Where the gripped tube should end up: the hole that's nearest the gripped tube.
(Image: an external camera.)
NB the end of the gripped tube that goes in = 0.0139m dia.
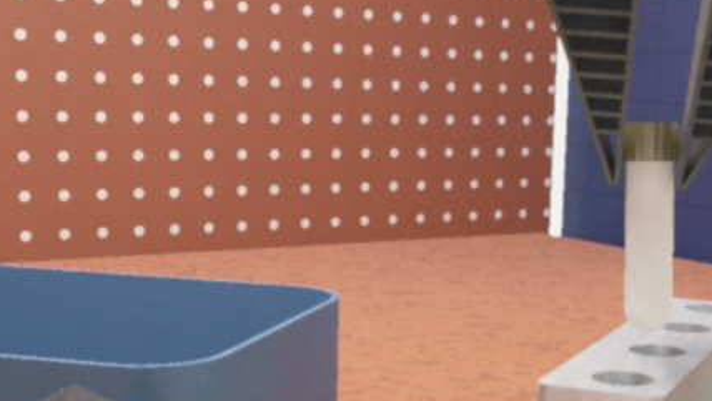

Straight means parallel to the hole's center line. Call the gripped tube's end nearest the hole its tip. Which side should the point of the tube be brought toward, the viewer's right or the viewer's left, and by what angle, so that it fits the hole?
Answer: The viewer's left, 2°
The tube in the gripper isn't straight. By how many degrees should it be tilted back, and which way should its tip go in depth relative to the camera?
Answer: 4°, tip away from the camera
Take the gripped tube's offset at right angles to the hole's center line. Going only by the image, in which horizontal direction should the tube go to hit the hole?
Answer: Rightward
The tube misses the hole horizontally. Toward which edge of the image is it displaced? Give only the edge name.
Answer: left
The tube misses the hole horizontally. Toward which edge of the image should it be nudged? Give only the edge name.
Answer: right
